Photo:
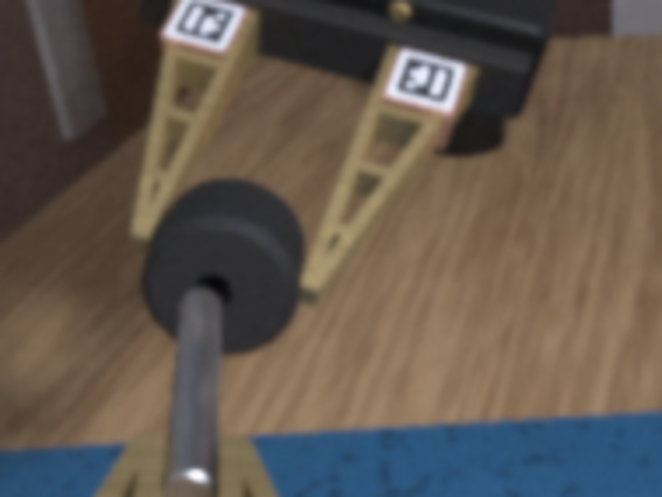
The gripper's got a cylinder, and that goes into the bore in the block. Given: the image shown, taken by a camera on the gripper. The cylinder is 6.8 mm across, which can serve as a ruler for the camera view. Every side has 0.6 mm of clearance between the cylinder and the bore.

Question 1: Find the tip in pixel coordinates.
(201, 305)
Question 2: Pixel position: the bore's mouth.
(212, 291)
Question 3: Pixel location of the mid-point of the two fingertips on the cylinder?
(191, 454)
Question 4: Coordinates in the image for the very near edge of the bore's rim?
(217, 275)
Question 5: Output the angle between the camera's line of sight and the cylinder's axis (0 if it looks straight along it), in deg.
28°
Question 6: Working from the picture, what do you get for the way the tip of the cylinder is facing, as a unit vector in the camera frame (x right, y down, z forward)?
[-0.02, -0.42, 0.91]
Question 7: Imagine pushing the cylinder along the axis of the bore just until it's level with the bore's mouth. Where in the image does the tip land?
(223, 233)
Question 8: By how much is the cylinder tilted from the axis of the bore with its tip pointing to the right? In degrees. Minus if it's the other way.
-6
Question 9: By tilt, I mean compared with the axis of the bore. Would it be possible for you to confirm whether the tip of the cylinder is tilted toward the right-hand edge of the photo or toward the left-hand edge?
It is tilted toward the left-hand edge.
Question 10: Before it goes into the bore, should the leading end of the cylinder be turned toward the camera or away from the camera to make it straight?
toward
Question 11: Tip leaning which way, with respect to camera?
Away from the camera.
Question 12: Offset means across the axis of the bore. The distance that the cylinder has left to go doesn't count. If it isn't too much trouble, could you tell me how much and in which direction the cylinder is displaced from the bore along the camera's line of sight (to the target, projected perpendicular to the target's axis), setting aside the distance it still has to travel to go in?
13.2 mm toward the camera
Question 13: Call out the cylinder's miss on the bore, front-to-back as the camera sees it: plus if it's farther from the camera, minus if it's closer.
-13.2 mm
